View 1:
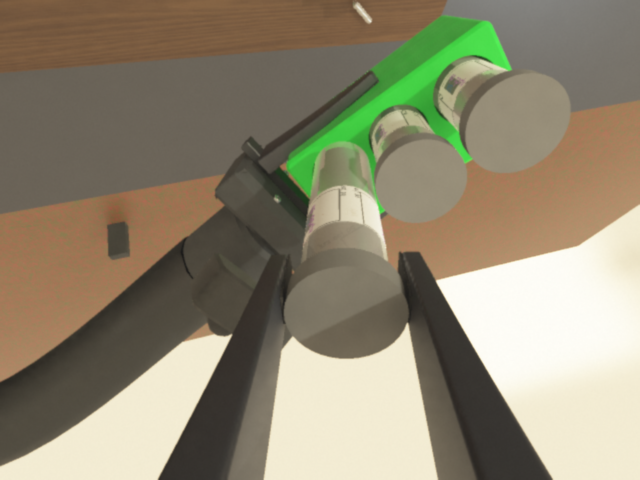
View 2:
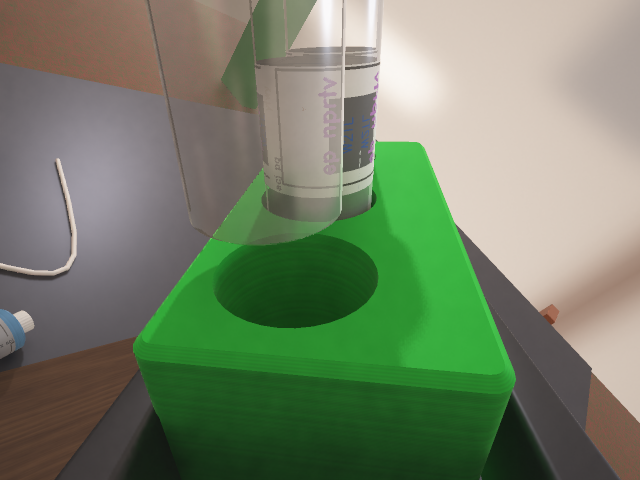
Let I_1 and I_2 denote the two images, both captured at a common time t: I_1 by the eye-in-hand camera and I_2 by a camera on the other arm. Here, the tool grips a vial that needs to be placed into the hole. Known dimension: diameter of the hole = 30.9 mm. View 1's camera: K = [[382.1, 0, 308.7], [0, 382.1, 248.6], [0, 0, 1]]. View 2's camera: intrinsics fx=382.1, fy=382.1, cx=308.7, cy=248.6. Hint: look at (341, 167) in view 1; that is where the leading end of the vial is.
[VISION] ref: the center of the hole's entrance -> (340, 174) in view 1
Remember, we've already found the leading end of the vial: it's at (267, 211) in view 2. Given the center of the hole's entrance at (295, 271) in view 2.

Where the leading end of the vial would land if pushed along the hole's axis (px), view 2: (270, 256)
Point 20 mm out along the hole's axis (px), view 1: (340, 189)
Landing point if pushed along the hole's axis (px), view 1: (341, 161)
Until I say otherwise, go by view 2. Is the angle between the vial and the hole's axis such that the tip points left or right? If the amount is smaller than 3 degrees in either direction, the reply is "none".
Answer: none
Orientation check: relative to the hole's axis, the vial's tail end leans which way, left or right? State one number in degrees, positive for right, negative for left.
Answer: 0.0
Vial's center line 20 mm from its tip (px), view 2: (257, 99)
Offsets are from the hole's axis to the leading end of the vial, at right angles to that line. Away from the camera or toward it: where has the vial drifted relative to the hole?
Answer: Away from it
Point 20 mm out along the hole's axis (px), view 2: (290, 169)
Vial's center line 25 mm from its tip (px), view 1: (342, 187)
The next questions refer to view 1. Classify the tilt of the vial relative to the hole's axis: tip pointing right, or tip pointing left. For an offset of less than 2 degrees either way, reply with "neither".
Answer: neither
